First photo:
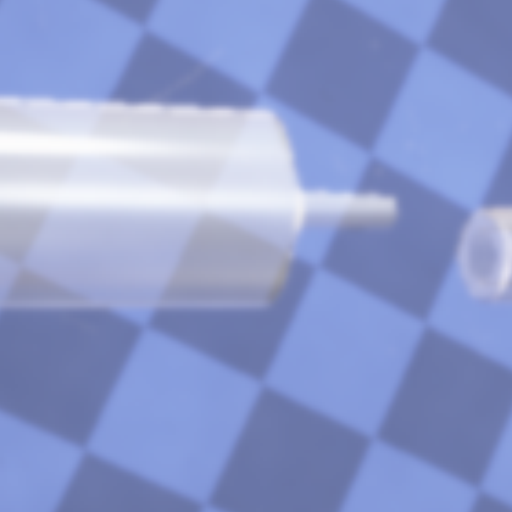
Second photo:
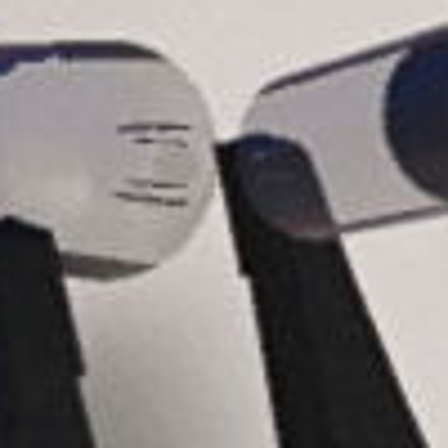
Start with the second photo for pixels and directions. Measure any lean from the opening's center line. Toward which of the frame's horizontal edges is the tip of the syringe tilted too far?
Toward the bottom edge
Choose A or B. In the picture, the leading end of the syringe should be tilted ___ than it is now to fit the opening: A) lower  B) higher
B
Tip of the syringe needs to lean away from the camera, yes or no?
No
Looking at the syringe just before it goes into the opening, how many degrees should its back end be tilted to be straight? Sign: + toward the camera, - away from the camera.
-2.5°
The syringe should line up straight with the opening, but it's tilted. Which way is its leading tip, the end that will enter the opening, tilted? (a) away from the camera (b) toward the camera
a
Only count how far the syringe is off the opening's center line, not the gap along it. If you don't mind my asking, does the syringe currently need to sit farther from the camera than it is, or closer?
closer
